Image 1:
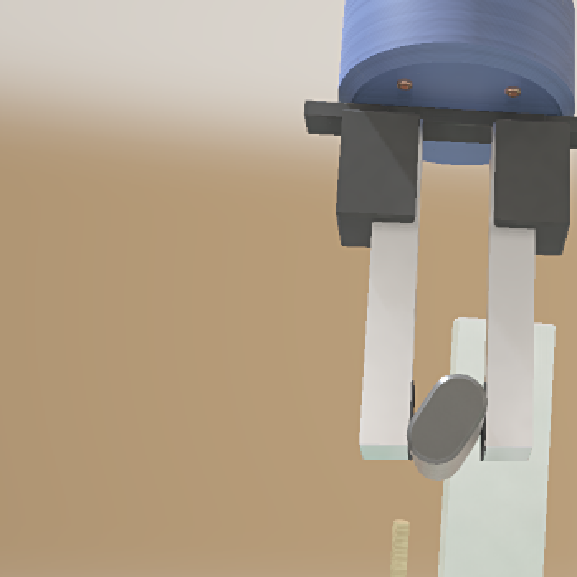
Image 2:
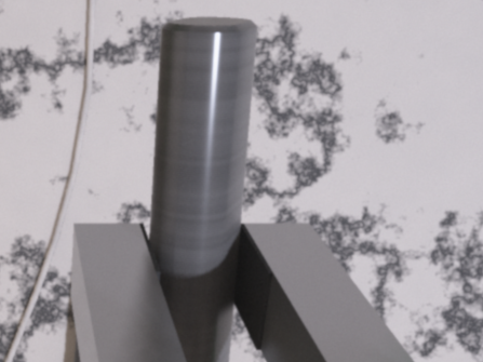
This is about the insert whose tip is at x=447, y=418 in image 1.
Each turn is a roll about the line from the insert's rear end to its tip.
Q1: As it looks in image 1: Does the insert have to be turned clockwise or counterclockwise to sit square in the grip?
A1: counterclockwise
